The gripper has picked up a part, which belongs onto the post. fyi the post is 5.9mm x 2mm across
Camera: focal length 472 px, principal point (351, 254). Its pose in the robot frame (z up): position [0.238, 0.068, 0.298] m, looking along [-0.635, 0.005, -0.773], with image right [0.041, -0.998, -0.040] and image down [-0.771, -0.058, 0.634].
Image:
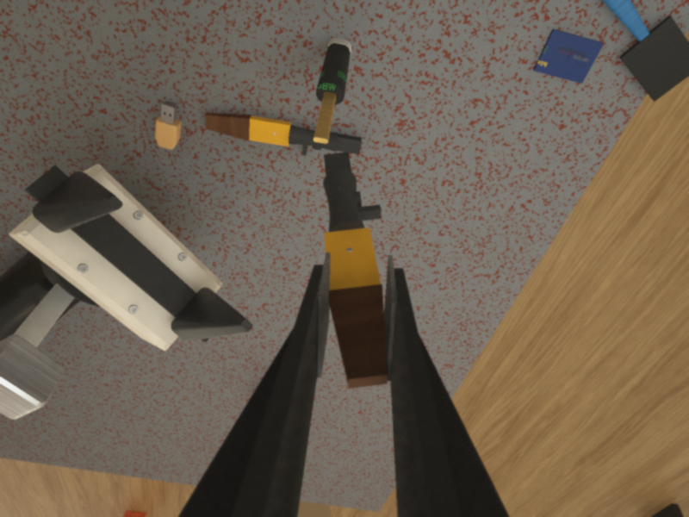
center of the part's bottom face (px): (336, 159)
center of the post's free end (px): (320, 140)
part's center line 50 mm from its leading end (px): (347, 240)
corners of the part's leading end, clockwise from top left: (323, 154), (348, 151), (349, 164), (325, 166)
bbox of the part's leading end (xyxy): [323, 151, 349, 166]
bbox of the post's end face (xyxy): [313, 137, 328, 143]
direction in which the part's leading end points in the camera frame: [-0.10, -0.68, 0.73]
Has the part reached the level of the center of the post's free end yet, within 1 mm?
yes
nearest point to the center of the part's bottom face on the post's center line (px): (320, 141)
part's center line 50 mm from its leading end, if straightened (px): (326, 233)
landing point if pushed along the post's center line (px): (336, 158)
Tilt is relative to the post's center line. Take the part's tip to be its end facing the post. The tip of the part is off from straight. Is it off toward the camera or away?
toward
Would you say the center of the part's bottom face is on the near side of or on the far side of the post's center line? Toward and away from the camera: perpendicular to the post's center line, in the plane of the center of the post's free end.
far side
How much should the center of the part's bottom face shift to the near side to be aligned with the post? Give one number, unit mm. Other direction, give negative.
6.3
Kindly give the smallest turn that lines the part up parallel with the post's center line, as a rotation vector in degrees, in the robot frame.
[-8, 3, 0]
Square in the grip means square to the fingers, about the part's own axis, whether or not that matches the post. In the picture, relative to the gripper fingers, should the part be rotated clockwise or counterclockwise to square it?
It should be rotated clockwise.
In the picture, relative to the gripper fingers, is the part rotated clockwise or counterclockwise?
It's rotated counterclockwise.
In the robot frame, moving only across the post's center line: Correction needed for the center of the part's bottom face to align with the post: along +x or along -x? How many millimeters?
+x, 7.3 mm
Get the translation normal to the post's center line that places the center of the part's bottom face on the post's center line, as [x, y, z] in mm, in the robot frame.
[7.3, 6.5, 0.0]
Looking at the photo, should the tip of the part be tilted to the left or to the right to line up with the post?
To the right.
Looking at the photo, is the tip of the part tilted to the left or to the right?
To the left.
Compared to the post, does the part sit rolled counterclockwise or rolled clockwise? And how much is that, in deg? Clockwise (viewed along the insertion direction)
counterclockwise, 13 degrees
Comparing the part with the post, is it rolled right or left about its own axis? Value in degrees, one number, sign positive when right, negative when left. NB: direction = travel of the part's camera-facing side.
-13
